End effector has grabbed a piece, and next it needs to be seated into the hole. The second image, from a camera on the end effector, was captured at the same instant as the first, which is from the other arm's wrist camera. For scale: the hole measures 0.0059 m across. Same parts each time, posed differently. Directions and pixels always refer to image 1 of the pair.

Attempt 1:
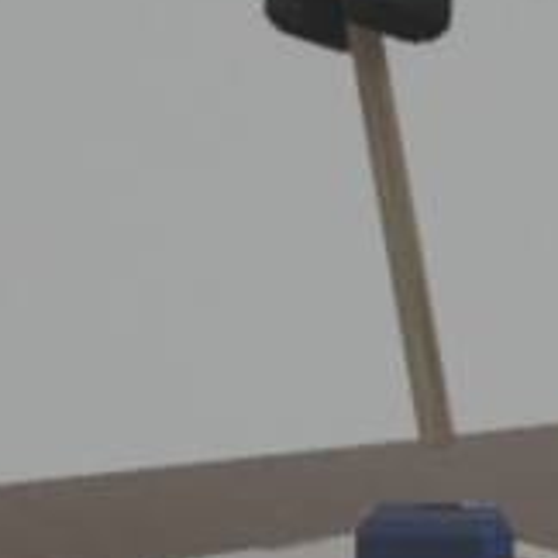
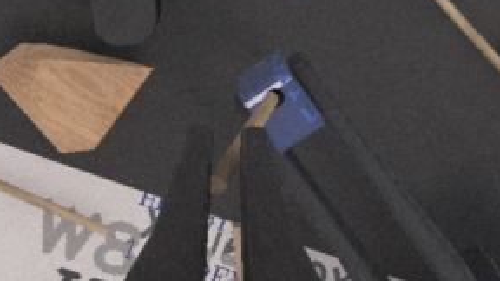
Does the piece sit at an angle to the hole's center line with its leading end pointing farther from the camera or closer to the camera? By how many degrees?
6° closer

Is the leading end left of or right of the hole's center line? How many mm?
0.3 mm left

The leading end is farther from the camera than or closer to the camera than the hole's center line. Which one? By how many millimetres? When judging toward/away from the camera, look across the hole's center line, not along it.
2.0 mm farther

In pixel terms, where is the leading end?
(438, 446)

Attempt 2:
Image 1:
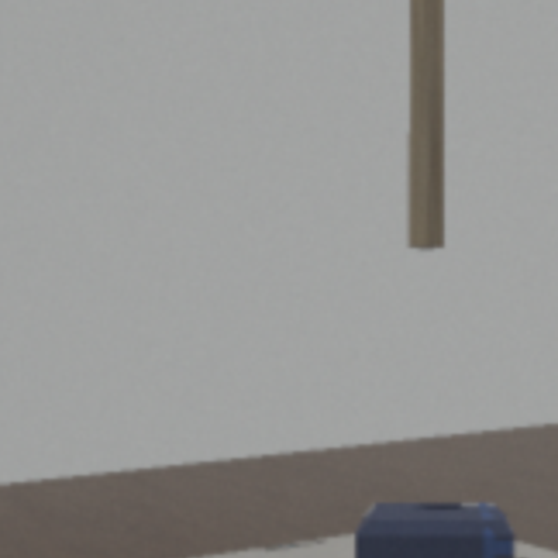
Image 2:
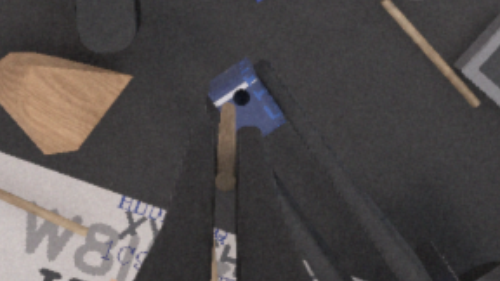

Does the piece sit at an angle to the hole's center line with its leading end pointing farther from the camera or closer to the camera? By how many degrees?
0°

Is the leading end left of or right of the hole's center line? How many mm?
1.9 mm left

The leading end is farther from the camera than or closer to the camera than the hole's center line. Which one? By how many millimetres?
4.8 mm farther

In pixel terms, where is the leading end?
(426, 247)

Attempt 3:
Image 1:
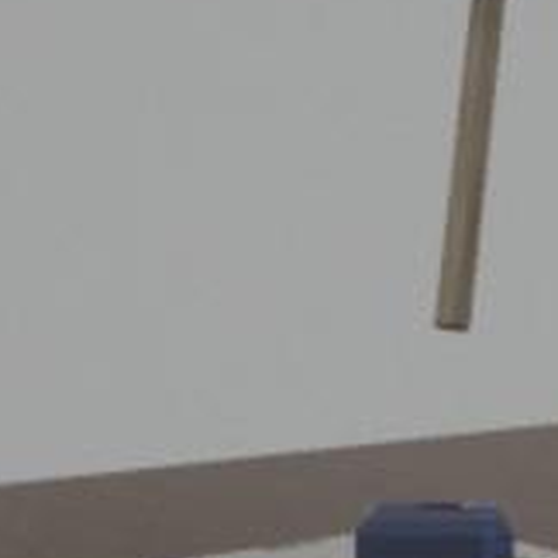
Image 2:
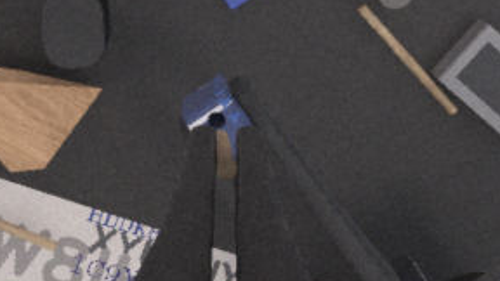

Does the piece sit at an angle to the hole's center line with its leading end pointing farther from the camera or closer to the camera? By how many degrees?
10° closer

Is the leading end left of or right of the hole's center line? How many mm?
1.1 mm right

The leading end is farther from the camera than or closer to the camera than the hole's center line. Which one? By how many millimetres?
0.1 mm farther

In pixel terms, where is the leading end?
(451, 327)
